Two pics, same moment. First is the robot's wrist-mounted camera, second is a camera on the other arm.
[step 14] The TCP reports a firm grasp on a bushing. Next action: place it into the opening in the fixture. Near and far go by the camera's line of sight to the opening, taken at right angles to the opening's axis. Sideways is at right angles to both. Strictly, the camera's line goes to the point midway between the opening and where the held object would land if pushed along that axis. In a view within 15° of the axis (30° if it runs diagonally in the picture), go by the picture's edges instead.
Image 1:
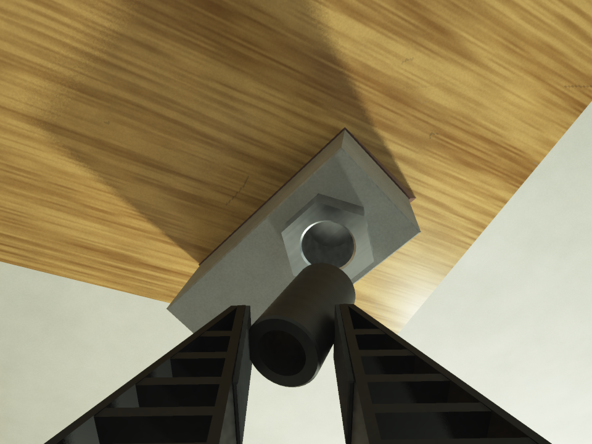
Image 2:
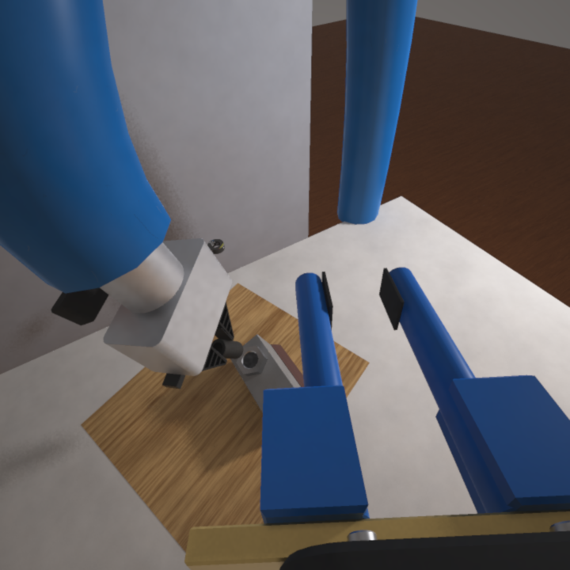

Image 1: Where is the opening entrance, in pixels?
(327, 247)
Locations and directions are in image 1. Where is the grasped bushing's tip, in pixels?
(324, 292)
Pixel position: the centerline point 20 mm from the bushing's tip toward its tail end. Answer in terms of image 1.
(298, 329)
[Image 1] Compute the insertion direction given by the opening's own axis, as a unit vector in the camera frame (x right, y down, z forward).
[0.13, -0.33, 0.93]
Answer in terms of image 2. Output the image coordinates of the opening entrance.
(250, 359)
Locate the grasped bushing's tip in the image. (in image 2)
(235, 350)
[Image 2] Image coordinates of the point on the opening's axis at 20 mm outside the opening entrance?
(241, 354)
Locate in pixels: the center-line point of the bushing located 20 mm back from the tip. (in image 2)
(224, 348)
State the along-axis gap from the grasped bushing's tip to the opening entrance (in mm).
32.0
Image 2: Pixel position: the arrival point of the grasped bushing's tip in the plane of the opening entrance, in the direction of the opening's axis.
(249, 358)
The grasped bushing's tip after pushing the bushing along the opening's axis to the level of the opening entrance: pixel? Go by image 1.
(331, 246)
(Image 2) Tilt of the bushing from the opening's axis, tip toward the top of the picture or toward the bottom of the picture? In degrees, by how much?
13° up
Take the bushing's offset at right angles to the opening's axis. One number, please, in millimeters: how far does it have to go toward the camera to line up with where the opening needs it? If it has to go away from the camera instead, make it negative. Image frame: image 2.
+0.8 mm
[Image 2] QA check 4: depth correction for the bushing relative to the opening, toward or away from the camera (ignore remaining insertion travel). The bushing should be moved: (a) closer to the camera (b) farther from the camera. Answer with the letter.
a
